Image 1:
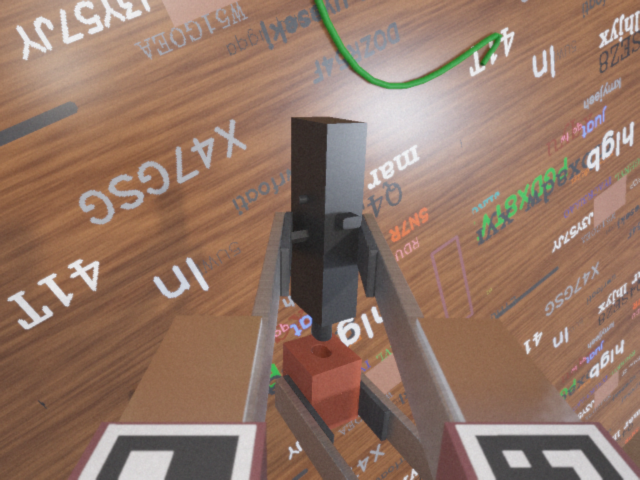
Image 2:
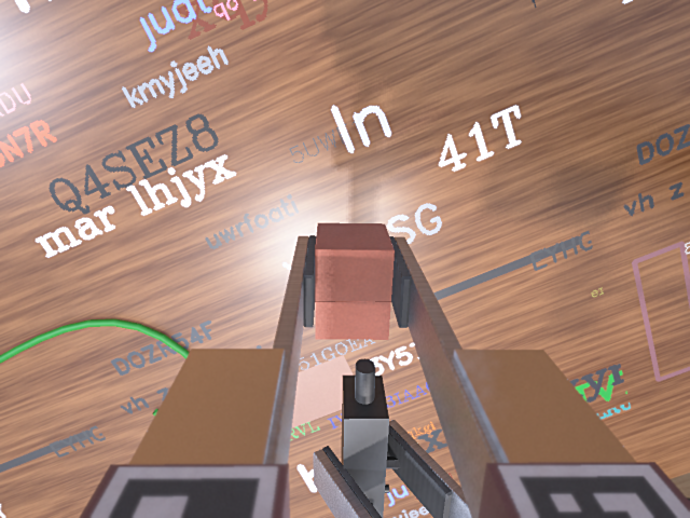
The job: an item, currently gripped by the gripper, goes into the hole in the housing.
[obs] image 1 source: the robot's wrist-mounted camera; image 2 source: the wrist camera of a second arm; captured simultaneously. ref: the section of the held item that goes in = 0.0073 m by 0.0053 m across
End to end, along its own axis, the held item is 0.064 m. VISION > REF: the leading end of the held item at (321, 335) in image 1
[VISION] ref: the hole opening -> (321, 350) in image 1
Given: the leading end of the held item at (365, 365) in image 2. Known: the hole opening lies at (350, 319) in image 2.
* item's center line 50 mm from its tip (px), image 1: (326, 174)
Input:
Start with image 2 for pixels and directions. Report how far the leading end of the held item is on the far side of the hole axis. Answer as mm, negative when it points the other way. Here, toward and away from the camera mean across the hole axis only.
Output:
-5.9
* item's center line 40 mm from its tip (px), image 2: (361, 479)
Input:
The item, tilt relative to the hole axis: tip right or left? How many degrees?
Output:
0 deg
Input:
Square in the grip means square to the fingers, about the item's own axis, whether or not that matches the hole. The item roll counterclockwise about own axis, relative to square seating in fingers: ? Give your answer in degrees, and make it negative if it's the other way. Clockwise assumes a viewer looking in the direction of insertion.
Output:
29
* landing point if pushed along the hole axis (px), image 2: (367, 331)
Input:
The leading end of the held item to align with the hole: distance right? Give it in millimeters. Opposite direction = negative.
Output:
-4.5
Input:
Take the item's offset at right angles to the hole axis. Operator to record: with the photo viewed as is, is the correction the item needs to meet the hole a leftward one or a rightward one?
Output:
Leftward
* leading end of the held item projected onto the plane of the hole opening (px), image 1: (320, 364)
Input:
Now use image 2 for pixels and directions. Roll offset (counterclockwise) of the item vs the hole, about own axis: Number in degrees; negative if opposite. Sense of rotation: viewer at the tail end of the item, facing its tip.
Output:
0
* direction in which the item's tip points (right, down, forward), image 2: [0.02, -0.93, -0.37]
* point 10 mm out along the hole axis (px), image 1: (322, 324)
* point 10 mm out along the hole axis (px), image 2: (349, 351)
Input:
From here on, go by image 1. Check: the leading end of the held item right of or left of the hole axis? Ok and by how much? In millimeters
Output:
left, 0.1 mm
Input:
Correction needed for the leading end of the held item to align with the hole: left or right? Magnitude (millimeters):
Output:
right, 0.1 mm
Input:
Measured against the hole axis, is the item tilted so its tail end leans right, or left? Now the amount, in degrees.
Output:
0 deg
